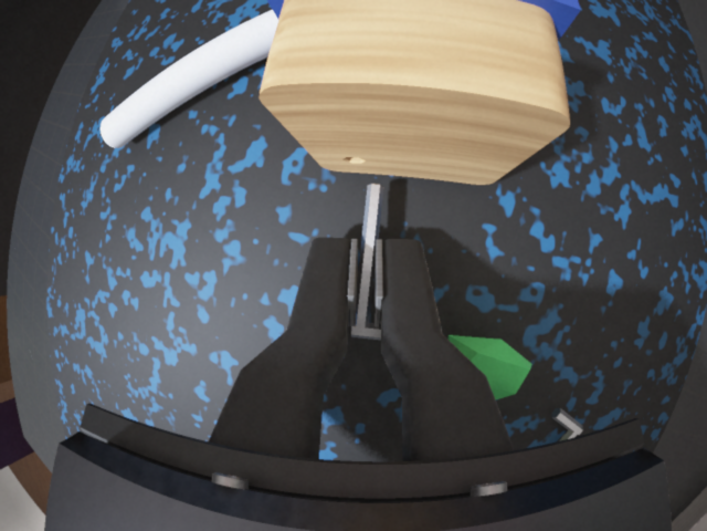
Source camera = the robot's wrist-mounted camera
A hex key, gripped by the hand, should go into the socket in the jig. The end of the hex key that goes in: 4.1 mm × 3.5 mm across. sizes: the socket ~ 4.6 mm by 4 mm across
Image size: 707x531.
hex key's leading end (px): [375, 185]
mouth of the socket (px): [353, 160]
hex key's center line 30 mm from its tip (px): [362, 306]
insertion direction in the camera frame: [0.10, -0.99, -0.04]
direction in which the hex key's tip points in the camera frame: [0.11, -0.99, 0.01]
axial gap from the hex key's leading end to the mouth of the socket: 4.1 mm
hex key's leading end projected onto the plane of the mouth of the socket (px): [377, 169]
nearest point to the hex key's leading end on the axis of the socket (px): [352, 177]
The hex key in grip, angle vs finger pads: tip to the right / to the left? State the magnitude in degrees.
right, 5 deg
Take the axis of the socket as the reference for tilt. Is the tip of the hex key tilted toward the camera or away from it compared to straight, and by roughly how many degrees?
Away from the camera, 3°
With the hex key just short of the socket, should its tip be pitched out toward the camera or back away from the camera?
Out toward the camera
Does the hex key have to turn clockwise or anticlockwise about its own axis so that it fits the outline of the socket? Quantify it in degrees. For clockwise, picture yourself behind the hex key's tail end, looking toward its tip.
Hard to tell from this view: probably between 3 deg clockwise and 29 deg anticlockwise. I'd look again from closer, or from another side.
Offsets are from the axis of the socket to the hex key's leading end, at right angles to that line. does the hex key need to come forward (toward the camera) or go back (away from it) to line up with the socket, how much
forward, 6.4 mm
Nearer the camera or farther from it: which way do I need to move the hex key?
Nearer the camera.
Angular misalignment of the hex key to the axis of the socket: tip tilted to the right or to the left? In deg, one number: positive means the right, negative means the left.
+1
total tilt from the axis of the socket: 3 deg
